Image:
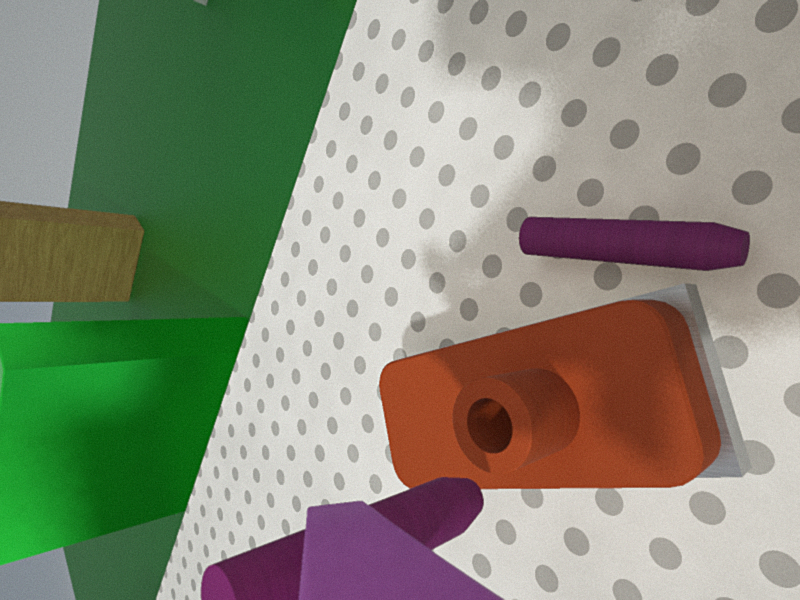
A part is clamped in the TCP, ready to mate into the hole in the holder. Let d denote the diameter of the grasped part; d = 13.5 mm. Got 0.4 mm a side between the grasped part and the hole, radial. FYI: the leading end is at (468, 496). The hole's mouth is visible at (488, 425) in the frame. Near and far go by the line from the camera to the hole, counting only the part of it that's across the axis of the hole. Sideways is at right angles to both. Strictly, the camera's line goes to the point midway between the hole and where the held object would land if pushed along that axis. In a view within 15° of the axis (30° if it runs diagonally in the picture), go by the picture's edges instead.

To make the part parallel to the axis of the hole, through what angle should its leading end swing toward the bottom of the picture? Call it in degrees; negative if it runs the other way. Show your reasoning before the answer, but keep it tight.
Leading end at (468, 496)
50 mm back along its center line: (299, 573)
If it were straight, that would be at (299, 573)
The difference has a component of 0.0 px toward the bottom of the picture
At about 6.1 px/mm, that's 0.0 / 6.1 = 0.0 mm
Its rear end leans asin(0.0 / 50) = 0° that way
Answer: 0
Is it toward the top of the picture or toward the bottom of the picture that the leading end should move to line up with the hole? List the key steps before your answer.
Leading end at (468, 496), hole at (488, 425)
Gap along the axis ≈ 9.0 mm
Pushed straight in, it lands at (489, 487)
Its miss has a component of 58.1 px toward the bottom of the picture
Scale that way ≈ 4.04 px/mm
Offset = 58.1 / 4.04 = 14.4 mm
Answer: Up
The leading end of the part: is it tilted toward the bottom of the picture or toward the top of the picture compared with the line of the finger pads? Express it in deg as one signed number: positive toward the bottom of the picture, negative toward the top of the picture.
0
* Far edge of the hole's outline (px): (469, 434)
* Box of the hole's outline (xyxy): [467, 398, 512, 453]
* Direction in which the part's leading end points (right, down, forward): [0.70, 0.00, 0.71]
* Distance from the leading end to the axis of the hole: 16.1 mm
